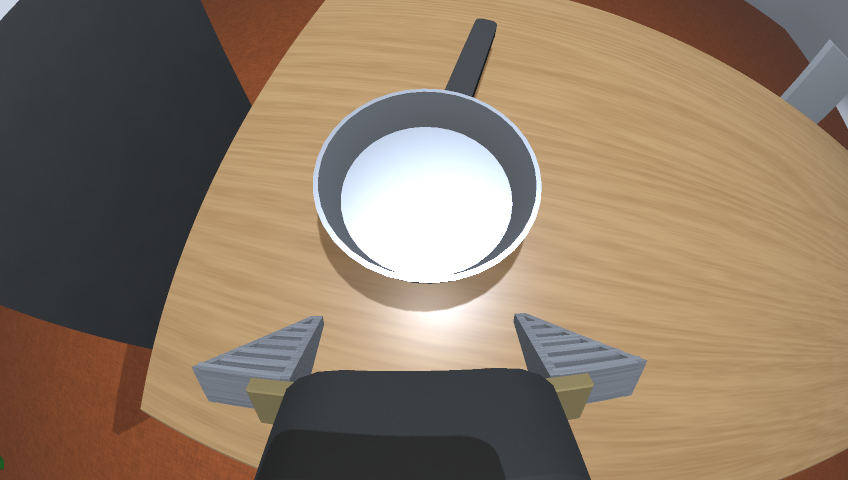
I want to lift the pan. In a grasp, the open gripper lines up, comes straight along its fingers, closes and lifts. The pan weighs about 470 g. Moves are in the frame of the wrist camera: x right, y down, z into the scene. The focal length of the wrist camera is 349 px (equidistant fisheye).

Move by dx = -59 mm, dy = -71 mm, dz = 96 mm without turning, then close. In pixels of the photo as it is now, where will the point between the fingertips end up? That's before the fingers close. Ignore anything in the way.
(334, 181)

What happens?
It swings in the fingers, since they grip too far from its center of mass.
